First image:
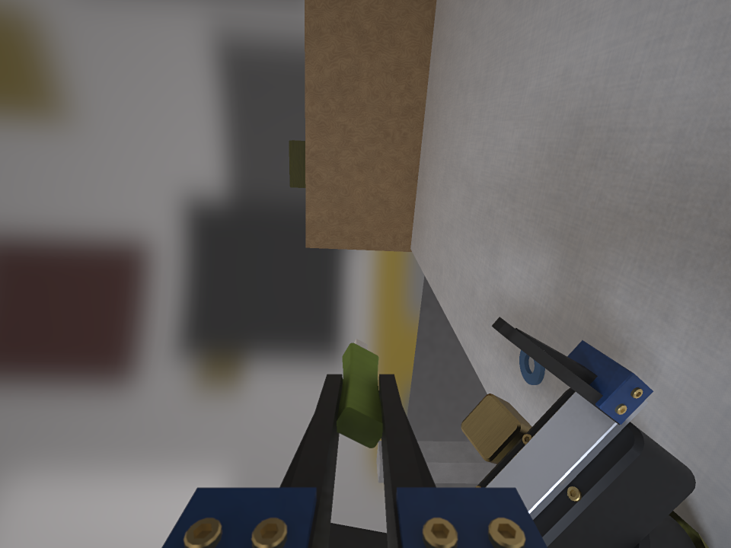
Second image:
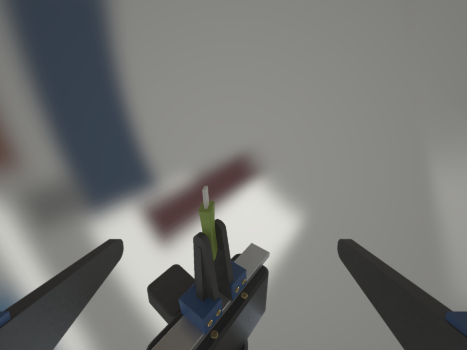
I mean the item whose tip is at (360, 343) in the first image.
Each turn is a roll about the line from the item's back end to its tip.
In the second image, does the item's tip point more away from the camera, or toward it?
Toward

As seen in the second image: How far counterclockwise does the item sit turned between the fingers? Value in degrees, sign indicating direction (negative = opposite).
+30

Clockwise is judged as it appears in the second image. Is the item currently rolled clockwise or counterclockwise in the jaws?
Counterclockwise
